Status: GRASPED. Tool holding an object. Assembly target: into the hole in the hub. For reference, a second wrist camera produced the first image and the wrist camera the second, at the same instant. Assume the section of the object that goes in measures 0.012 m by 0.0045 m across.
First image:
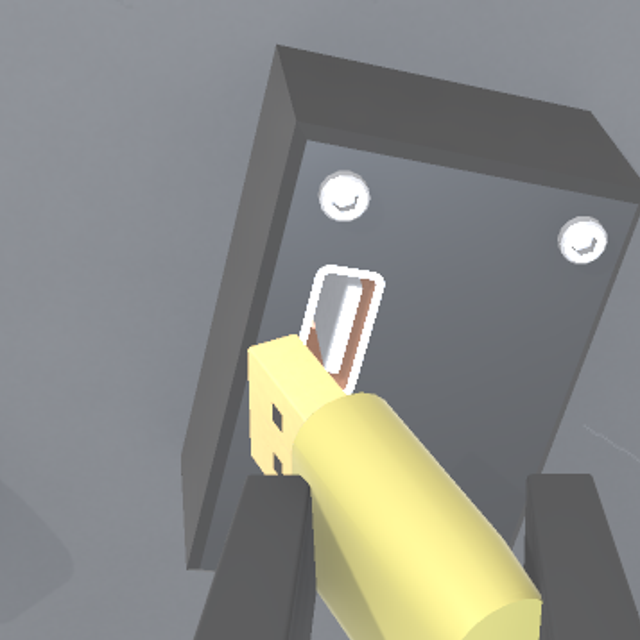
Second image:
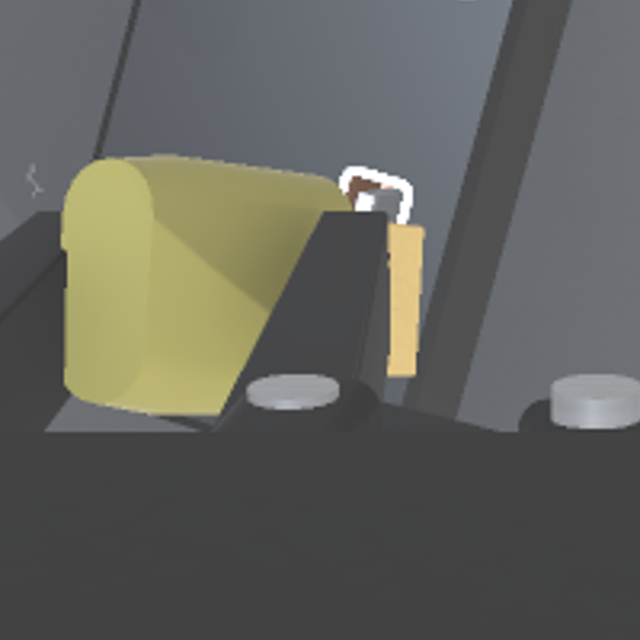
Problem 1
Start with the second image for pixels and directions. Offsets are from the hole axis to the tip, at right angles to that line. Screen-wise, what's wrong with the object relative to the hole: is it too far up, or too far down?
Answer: It's too far down on the screen.

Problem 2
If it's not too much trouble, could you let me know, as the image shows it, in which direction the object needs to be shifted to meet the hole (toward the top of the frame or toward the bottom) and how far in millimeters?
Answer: Toward the top of the frame, 2.9 mm

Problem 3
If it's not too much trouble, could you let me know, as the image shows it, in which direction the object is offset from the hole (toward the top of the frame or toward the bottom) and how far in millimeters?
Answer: Toward the bottom of the frame, 2.9 mm

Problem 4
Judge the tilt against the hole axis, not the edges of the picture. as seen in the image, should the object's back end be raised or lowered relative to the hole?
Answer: it should be lowered.

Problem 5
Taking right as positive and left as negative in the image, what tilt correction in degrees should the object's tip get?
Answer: -20.3°

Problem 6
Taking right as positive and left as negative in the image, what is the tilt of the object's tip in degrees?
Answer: 20.3°

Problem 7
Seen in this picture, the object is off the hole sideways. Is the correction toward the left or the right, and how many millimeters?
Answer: Toward the left, 7.0 mm

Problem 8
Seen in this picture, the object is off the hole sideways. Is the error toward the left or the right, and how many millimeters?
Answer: Toward the right, 7.0 mm

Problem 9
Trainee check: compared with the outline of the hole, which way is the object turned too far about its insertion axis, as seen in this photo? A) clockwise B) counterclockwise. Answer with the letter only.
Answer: B

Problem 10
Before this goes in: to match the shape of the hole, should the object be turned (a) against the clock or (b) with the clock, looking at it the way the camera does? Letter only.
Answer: b

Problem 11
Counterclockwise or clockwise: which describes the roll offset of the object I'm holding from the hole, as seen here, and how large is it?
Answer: Counterclockwise, 15.1°.
